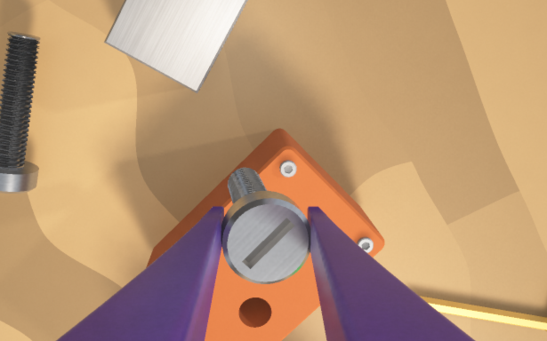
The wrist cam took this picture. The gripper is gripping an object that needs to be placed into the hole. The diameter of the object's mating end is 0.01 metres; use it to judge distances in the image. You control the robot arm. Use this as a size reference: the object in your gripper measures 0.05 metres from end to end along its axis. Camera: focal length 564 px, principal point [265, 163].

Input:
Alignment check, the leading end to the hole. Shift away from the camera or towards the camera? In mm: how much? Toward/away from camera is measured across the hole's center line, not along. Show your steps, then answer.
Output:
Leading end at [244, 183], hole at [255, 312]
Gap along the axis ≈ 2.3 mm
Pushed straight in, it lands at [244, 181]
Its miss has a component of 131.6 px towards the camera
Scale that way ≈ 3.08 px/mm
Offset = 131.6 / 3.08 = 42.7 mm
Answer: Away, 42.7 mm

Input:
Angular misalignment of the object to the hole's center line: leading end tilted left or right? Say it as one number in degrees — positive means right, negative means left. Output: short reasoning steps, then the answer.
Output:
Leading end at [244, 183]
30 mm back along its center line: [256, 214]
If it were straight, that would be at [246, 215]
The difference has a component of 10.3 px right
At about 4.16 px/mm, that's 10.3 / 4.16 = 2.5 mm
Its tail end leans asin(2.5 / 30) = 5° that way, so its leading end points left
Answer: -5
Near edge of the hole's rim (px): [254, 297]
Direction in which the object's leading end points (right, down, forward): [-0.14, -0.22, 0.97]
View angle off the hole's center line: 28 degrees
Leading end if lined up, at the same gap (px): [255, 316]
